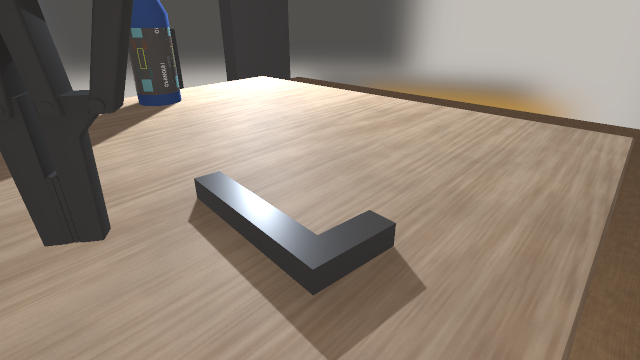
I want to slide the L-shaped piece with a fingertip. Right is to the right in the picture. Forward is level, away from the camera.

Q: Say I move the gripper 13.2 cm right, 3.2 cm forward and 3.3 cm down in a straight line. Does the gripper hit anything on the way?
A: Yes
